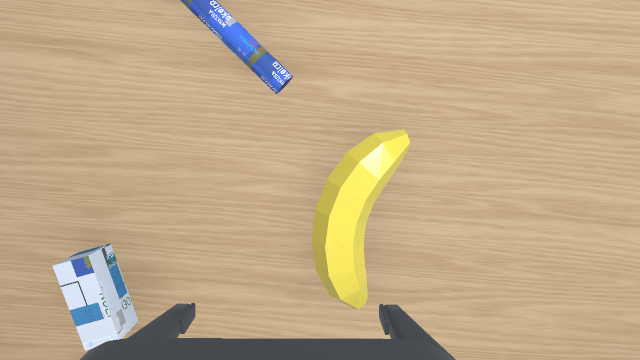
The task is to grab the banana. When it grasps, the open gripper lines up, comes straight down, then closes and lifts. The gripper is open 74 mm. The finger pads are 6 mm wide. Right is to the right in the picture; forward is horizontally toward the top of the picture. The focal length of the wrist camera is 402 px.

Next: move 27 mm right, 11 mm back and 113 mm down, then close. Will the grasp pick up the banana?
Yes

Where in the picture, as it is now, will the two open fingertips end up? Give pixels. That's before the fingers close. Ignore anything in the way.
[283, 250] and [391, 250]

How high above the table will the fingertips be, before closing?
10 mm

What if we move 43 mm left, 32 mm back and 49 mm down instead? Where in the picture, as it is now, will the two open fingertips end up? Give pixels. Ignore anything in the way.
[144, 326] and [283, 326]

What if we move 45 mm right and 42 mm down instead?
[307, 272] and [452, 272]
